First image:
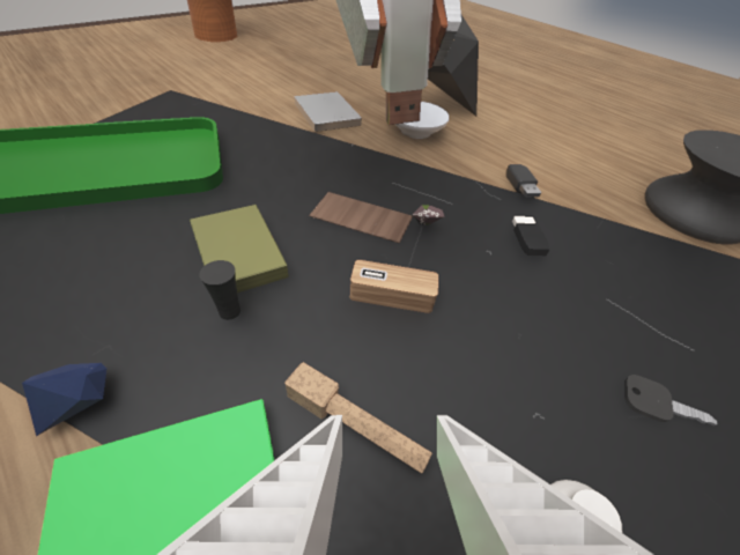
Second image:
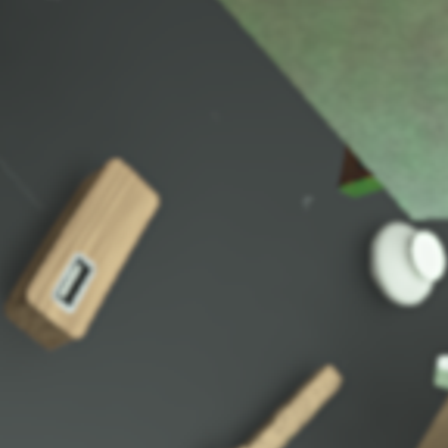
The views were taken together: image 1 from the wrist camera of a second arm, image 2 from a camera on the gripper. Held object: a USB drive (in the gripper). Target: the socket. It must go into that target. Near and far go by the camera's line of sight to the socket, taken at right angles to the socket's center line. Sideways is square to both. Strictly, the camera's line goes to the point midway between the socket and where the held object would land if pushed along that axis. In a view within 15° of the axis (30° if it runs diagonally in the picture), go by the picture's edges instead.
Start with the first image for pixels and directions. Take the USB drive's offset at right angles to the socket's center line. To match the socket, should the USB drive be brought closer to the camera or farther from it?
Farther
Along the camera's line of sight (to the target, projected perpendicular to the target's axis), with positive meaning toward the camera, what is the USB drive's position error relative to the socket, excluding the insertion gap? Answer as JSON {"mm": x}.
{"mm": 7}
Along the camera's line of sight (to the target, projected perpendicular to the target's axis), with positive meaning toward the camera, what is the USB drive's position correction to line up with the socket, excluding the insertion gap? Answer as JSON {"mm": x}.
{"mm": -7}
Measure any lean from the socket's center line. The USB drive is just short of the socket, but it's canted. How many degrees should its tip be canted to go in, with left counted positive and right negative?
+6°
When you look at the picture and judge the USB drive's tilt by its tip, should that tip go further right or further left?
The tip should go further left.
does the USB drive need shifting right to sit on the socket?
no
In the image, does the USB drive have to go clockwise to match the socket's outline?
Yes.
